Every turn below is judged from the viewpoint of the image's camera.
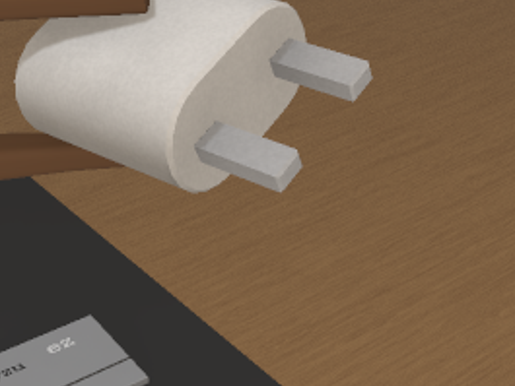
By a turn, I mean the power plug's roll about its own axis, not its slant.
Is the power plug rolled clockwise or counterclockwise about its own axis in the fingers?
counterclockwise
